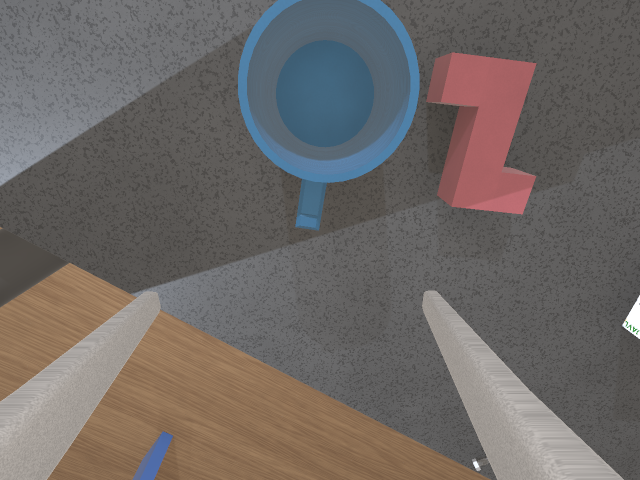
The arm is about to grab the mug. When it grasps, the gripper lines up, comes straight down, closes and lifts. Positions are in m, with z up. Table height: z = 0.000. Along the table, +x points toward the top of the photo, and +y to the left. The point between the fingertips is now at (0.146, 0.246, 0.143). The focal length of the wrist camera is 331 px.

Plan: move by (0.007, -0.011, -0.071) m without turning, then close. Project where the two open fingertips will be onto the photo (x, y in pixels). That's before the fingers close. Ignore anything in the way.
(237, 214) and (406, 214)

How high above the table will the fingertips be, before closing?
0.072 m

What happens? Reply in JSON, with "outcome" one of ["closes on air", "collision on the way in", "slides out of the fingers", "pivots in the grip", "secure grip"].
{"outcome": "secure grip"}
